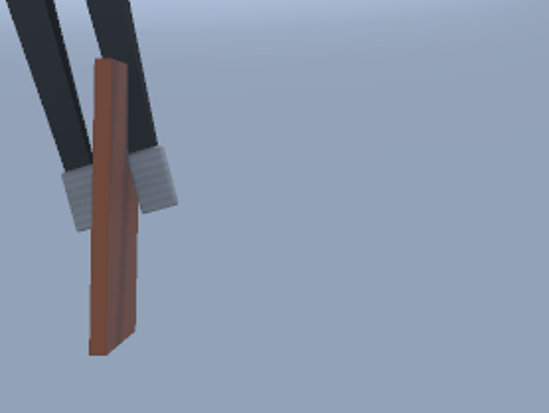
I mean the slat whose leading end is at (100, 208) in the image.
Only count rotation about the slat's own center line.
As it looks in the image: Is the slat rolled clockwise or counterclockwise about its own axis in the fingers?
Clockwise
